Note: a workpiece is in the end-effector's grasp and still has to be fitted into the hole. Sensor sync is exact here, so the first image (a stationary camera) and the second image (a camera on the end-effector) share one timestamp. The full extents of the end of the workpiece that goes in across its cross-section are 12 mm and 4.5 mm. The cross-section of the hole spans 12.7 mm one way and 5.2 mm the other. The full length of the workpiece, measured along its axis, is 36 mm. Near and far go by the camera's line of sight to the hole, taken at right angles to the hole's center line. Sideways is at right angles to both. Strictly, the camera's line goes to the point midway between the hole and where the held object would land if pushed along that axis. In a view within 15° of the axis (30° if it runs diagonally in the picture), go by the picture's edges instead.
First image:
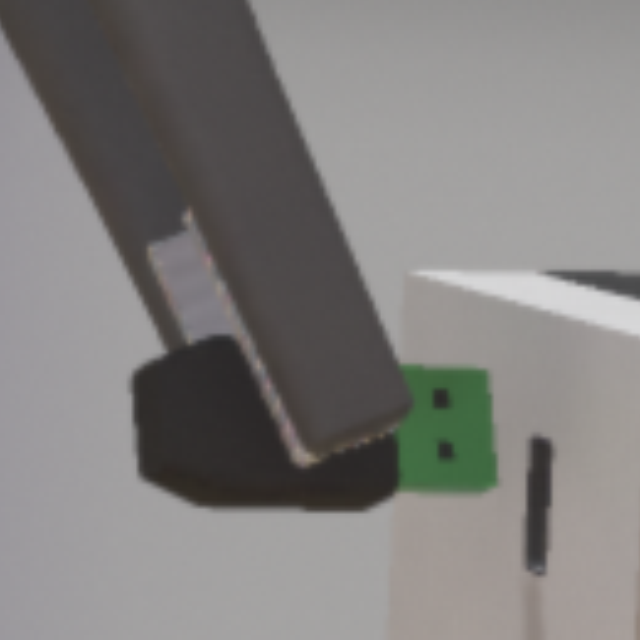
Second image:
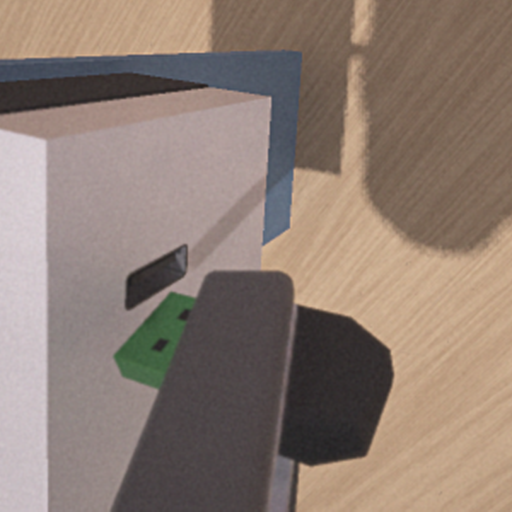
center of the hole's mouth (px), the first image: [538, 505]
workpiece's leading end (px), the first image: [484, 432]
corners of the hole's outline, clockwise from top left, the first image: [531, 438], [551, 445], [544, 573], [525, 565]
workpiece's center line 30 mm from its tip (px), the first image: [207, 422]
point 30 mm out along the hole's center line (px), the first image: [251, 502]
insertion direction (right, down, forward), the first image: [0.90, -0.04, 0.44]
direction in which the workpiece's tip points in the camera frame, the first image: [0.85, -0.03, 0.53]
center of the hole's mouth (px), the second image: [158, 275]
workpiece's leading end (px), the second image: [147, 331]
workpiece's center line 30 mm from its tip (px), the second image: [331, 386]
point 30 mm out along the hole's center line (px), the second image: [328, 330]
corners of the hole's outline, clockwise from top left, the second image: [127, 276], [186, 245], [185, 274], [127, 309]
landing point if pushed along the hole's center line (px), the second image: [125, 323]
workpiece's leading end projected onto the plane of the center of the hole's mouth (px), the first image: [524, 432]
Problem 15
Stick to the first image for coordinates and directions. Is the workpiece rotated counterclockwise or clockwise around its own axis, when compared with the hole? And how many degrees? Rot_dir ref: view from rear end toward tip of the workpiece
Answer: counterclockwise, 20°
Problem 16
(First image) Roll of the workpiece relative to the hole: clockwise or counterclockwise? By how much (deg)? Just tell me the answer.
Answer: counterclockwise, 20°
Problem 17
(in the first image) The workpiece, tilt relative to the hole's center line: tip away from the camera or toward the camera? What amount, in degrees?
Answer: away, 5°
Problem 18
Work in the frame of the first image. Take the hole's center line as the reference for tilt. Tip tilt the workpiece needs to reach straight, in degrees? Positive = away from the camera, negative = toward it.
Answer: -5°
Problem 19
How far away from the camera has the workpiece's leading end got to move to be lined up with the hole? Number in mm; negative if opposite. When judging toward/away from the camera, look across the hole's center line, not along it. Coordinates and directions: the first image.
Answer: -3.8
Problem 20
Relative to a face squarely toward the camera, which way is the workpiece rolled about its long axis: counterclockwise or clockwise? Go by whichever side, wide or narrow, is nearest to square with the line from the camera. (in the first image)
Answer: counterclockwise
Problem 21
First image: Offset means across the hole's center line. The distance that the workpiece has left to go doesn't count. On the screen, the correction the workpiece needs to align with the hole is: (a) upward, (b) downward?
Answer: (b) downward
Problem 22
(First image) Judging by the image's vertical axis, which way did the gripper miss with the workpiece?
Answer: Up
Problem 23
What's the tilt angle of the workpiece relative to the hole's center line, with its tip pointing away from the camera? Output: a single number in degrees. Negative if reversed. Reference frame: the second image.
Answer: 4
